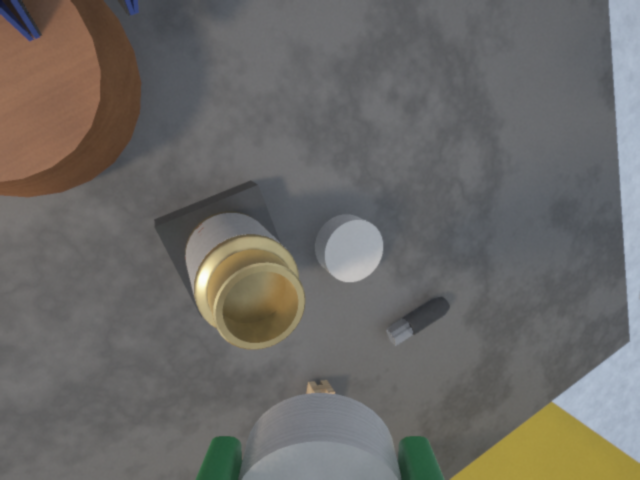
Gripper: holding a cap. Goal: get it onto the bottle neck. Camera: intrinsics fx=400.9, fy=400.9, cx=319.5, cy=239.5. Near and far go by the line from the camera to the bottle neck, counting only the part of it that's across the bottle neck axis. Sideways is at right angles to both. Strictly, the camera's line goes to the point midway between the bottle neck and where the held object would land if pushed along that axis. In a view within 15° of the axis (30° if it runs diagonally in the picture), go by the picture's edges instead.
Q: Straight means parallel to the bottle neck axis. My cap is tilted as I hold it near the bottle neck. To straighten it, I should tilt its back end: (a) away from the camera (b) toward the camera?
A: a
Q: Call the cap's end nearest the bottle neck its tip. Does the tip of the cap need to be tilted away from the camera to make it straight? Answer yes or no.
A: no
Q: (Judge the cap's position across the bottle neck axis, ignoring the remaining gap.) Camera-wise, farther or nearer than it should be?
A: Farther
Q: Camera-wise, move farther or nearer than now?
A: Nearer
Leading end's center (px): [320, 455]
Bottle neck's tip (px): [261, 308]
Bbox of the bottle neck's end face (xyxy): [215, 265, 304, 348]
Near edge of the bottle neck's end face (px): [242, 271]
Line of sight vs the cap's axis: 44°
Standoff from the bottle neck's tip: 53.4 mm
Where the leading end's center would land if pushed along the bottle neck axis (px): [267, 349]
